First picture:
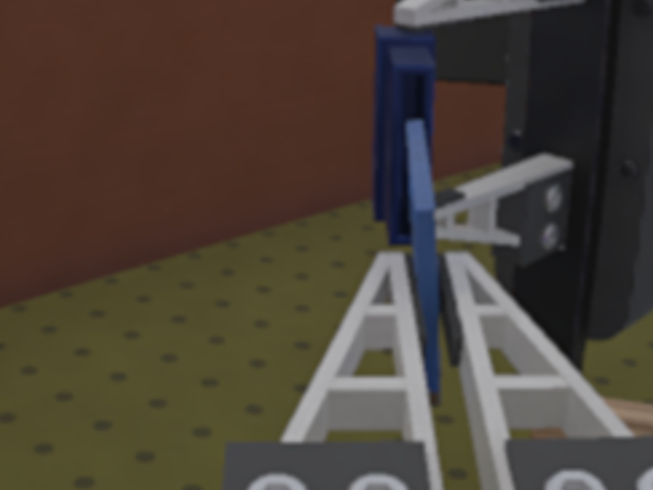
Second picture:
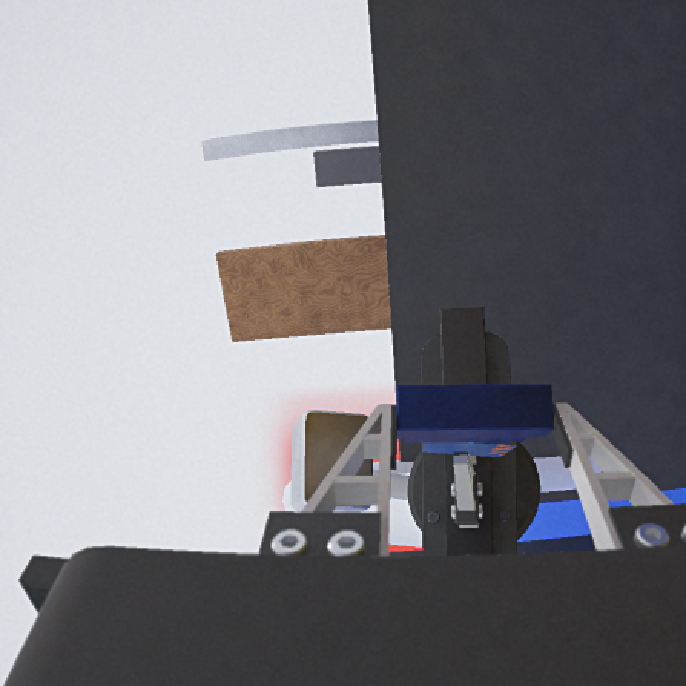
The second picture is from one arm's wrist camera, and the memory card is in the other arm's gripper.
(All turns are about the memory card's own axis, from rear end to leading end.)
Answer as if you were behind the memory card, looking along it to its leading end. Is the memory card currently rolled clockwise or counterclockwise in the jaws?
Counterclockwise
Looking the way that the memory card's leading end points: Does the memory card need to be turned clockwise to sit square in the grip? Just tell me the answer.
Yes
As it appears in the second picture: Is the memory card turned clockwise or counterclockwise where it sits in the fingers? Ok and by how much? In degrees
Clockwise, 5 deg
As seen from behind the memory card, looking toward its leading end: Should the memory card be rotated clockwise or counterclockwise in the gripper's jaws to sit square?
Clockwise
